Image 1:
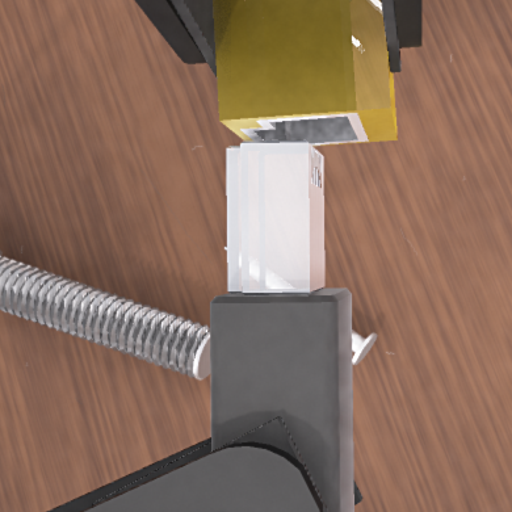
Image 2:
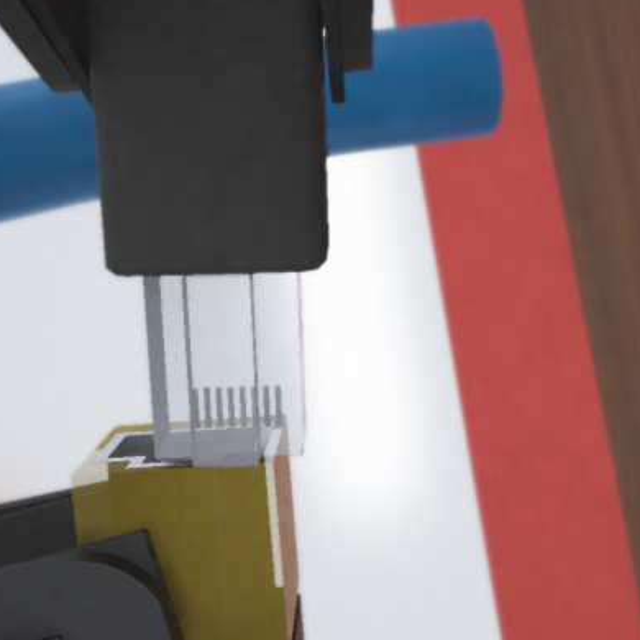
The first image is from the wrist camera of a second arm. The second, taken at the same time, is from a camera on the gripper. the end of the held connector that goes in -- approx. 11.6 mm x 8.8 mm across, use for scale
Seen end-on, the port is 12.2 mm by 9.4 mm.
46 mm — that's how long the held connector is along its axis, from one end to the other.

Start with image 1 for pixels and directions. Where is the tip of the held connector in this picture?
(284, 147)
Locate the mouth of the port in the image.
(317, 131)
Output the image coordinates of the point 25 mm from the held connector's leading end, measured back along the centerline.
(287, 388)
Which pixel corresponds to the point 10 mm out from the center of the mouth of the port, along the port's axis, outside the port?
(323, 232)
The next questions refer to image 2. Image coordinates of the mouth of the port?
(187, 442)
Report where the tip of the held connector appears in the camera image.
(234, 445)
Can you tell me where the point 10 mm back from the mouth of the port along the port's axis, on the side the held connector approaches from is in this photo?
(176, 326)
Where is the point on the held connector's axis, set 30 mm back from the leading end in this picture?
(214, 65)
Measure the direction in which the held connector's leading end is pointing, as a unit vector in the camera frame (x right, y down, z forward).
[0.03, 0.98, 0.20]
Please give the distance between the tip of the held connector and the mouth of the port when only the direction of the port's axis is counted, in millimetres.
0.6 mm
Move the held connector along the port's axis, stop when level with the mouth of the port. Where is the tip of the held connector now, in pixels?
(234, 452)
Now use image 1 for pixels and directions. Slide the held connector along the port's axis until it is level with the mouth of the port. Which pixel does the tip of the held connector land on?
(284, 142)
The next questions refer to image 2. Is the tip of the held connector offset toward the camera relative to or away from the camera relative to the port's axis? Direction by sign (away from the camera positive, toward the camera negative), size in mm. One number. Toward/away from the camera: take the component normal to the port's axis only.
-4.8
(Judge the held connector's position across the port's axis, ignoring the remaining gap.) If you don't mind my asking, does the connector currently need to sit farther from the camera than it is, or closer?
farther
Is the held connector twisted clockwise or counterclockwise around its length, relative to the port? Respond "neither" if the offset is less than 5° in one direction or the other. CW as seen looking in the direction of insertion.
neither
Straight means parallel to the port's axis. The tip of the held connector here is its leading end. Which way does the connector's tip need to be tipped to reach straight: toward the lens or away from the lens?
Toward the lens, by 3.6°.
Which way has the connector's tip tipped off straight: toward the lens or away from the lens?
Away from the lens, by 3.6°.
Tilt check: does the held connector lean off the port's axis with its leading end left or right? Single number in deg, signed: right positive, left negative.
-1.9
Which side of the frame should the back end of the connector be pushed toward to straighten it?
Left
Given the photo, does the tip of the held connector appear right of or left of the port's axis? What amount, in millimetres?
Right, 3.8 mm
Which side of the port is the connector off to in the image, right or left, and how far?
Right, 3.8 mm
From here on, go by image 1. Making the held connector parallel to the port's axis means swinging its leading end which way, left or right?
Left
